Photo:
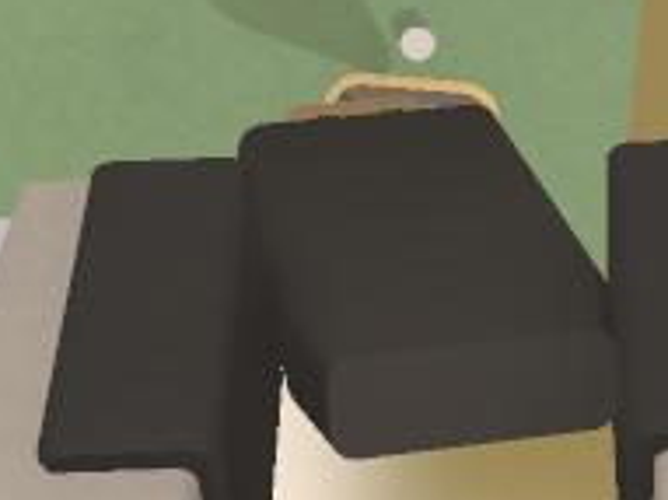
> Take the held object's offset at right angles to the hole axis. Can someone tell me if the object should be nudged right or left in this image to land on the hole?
It should be nudged right.
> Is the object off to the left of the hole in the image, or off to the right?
It's off to the left.
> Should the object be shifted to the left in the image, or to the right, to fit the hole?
It should be shifted to the right.
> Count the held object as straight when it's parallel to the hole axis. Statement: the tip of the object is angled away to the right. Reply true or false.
false
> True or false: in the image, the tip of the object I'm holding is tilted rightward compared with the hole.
False
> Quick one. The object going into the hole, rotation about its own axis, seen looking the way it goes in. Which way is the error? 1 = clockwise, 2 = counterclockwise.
2
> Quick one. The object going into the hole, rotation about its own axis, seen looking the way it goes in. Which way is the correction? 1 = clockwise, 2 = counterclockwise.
1
